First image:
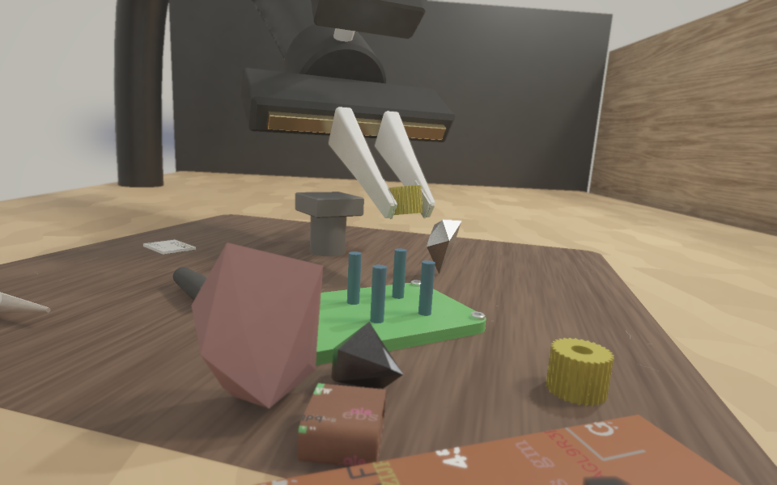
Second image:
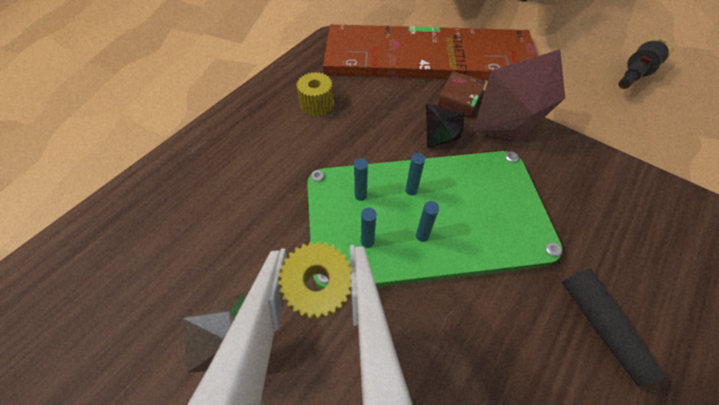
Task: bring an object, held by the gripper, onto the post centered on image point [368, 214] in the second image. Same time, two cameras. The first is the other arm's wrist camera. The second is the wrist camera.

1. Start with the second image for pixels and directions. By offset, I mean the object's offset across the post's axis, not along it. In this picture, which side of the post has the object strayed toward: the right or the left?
It has strayed toward the left.

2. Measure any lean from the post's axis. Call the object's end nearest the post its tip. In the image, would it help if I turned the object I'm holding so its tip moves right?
Yes

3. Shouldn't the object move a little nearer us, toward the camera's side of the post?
No

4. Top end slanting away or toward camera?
toward

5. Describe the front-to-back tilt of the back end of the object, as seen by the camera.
Leaning toward the camera

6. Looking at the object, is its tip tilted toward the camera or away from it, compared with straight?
away
